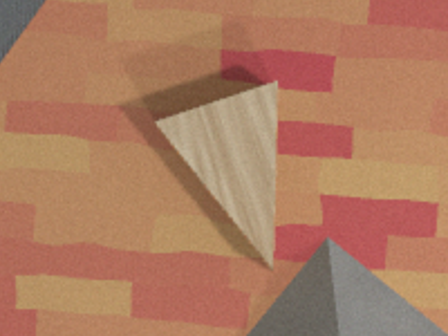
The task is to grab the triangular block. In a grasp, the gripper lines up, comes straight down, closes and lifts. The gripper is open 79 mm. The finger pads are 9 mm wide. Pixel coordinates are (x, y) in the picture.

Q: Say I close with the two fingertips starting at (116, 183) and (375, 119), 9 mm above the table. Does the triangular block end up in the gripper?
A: Yes
